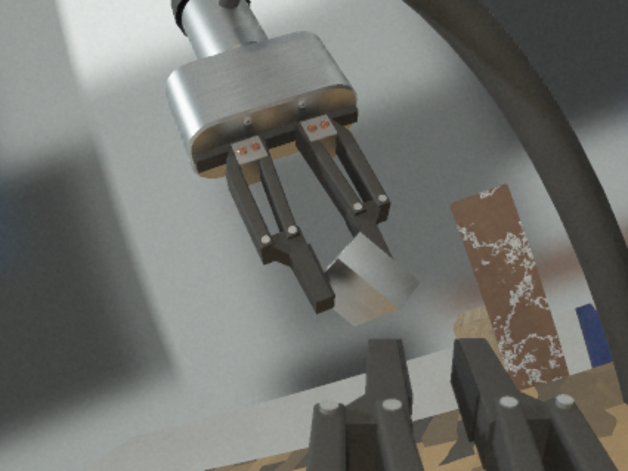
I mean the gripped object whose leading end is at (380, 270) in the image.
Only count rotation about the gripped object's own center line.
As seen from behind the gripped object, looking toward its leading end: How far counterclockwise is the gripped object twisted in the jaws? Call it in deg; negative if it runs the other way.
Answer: -29
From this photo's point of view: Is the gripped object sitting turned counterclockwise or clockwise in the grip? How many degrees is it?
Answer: Counterclockwise, 29°
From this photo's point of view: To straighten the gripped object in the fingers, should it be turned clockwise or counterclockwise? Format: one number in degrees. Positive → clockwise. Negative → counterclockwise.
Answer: 29
